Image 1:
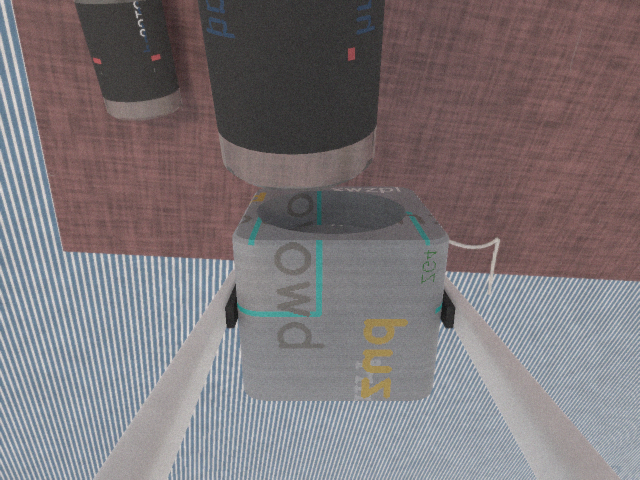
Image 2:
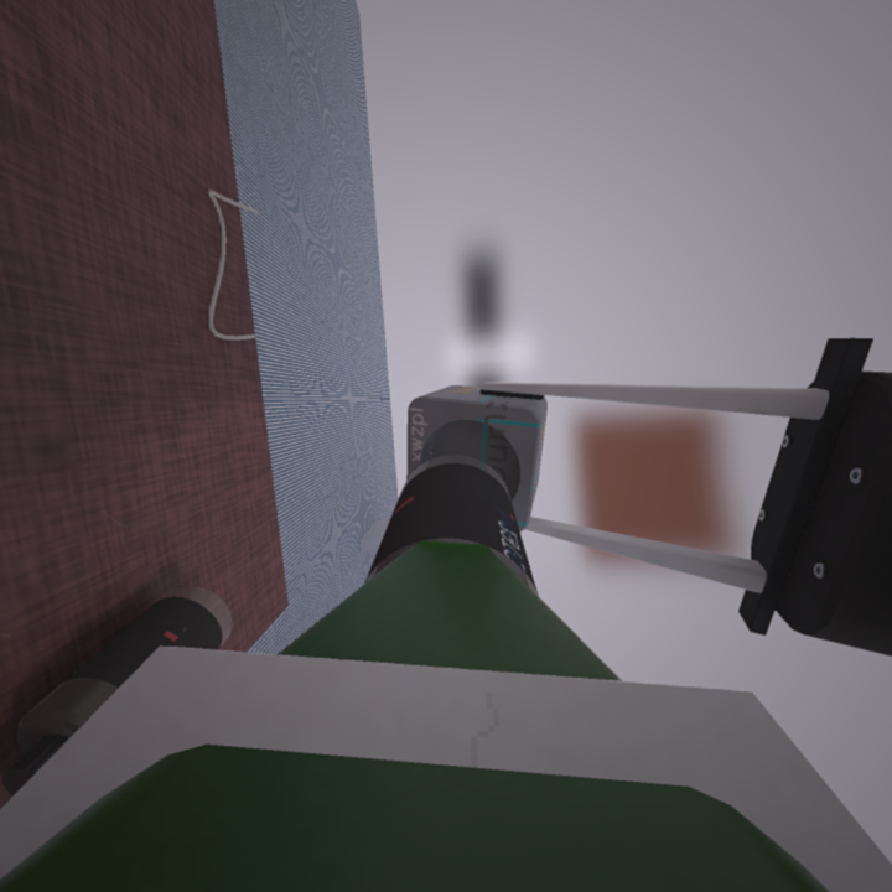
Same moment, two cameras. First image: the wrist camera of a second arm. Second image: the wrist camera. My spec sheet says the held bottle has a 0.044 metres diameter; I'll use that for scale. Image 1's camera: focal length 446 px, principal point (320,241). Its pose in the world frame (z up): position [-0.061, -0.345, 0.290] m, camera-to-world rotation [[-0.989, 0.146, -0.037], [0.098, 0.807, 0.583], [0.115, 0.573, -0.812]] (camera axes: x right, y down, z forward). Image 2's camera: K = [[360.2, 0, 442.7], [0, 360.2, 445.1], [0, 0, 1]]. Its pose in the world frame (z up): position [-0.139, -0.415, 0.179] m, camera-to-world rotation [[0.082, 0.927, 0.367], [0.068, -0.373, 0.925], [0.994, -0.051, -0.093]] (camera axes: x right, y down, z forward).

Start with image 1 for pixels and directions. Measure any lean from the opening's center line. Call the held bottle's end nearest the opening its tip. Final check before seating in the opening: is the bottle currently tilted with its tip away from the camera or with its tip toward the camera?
It is tilted with its tip 16° away from the camera.
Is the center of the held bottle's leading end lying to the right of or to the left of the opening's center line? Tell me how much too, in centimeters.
0.9 cm left
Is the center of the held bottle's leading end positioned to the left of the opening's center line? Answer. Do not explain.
Yes
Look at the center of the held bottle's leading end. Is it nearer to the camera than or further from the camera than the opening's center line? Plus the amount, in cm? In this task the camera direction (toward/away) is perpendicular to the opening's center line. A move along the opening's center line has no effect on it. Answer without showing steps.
0.1 cm further
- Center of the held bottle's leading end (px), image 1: (299,157)
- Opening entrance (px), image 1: (330,208)
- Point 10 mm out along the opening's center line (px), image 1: (331,176)
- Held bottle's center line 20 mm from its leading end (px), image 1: (296,88)
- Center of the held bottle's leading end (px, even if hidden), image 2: (454,505)
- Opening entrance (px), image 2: (467,470)
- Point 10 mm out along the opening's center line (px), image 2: (461,478)
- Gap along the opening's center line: 1.6 cm
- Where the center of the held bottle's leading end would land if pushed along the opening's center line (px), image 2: (465,490)
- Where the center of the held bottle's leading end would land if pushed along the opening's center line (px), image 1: (299,208)
